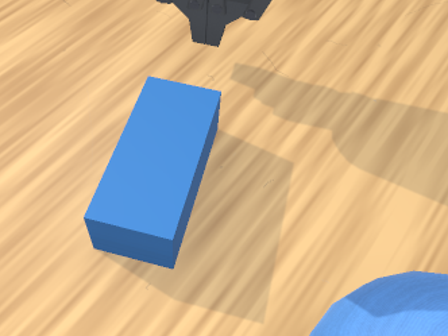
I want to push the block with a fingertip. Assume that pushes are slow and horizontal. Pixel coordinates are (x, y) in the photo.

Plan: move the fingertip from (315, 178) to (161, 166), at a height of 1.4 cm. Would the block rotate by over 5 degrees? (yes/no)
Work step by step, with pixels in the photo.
In the photo, it goes mostly left.
The center of mass is at (160, 166).
The push's line passes through the center of mass.
Pushing left, through the center of mass, slides it with almost no turn.
Answer: no
